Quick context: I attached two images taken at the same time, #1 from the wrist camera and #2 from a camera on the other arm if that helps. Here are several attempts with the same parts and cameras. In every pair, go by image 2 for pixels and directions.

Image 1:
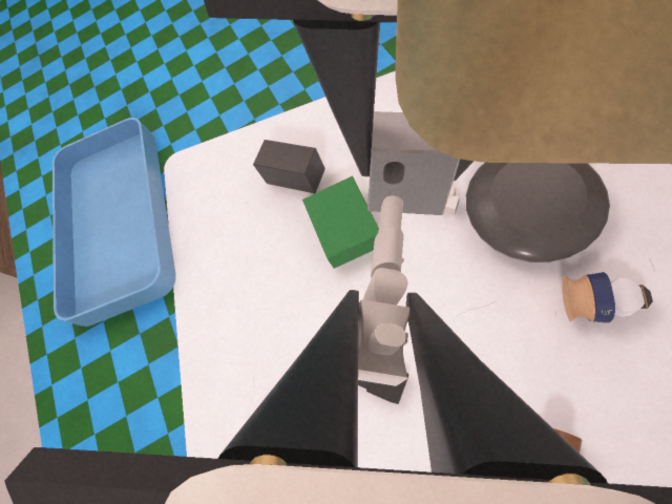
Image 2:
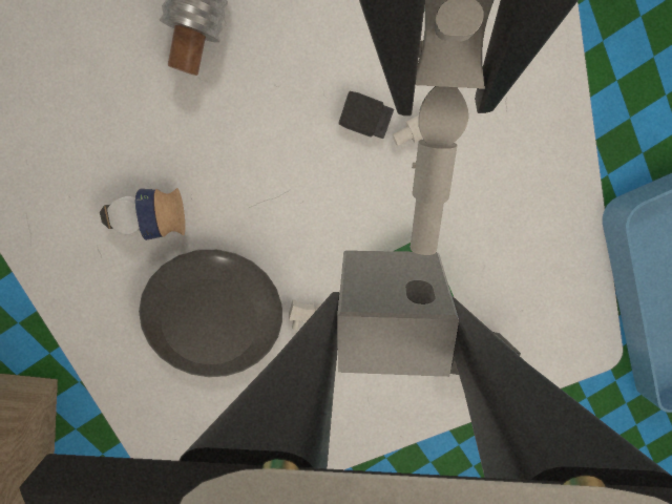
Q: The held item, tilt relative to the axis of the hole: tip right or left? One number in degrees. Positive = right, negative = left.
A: -2
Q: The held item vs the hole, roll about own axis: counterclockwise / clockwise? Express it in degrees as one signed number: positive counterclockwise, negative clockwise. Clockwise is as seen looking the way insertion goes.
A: -7
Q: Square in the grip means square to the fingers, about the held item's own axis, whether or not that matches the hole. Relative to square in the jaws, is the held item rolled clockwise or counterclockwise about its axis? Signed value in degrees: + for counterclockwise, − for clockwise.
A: -7
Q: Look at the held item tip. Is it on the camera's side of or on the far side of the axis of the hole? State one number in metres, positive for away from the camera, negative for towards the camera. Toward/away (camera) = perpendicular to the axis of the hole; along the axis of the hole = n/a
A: 0.0027
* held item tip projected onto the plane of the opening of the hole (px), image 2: [419, 285]

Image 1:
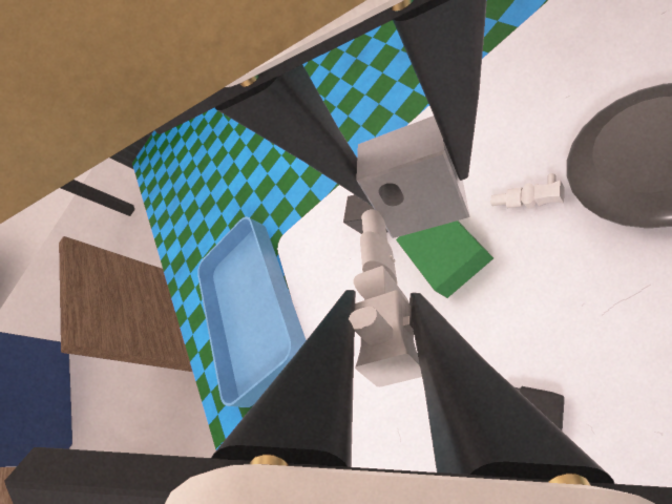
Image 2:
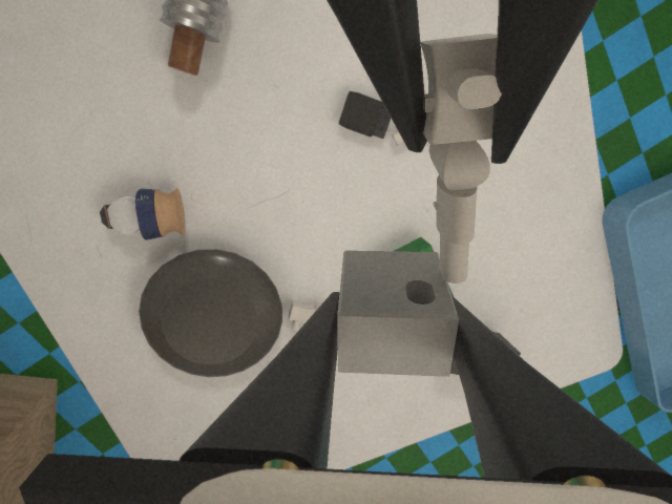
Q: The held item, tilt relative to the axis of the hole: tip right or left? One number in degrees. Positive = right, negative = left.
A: 5
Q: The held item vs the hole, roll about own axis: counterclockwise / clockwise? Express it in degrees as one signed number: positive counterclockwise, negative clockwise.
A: 2
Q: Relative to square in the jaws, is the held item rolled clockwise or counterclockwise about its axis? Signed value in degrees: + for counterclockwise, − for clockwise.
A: 28
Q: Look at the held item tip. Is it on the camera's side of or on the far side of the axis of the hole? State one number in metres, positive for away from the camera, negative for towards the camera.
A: 0.0079
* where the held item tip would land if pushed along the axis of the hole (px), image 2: [452, 278]

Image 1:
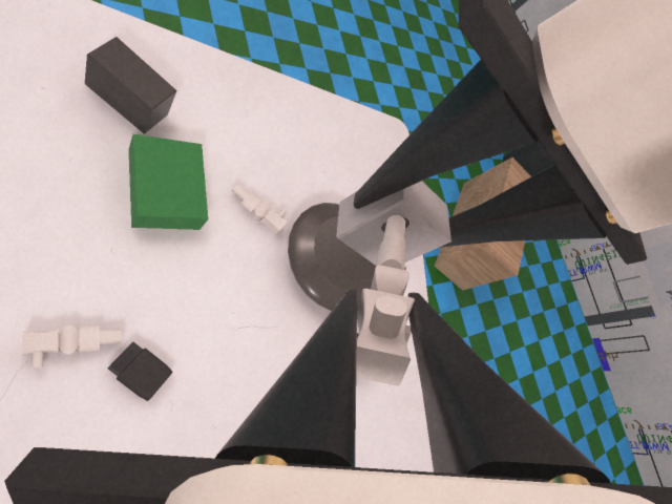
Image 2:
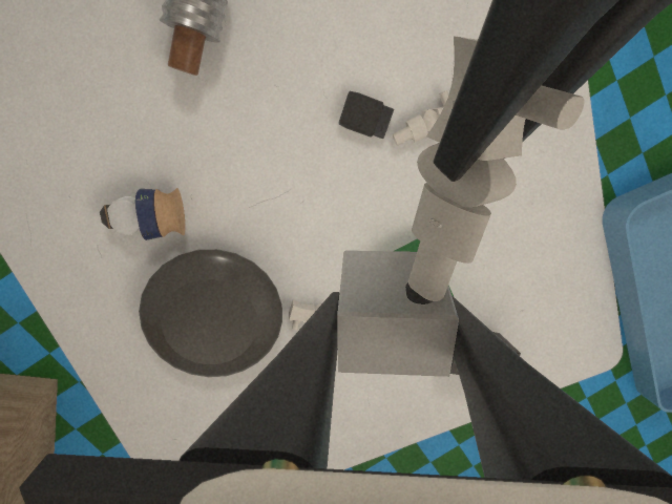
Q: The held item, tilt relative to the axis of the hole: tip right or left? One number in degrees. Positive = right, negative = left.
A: -10
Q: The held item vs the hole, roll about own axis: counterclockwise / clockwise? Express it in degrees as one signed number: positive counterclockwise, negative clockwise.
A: 41
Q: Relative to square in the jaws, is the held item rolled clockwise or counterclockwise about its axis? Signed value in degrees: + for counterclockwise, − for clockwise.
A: -6
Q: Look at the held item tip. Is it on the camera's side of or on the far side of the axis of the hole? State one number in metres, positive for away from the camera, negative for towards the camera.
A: -0.0007
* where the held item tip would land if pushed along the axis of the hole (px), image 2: [425, 294]
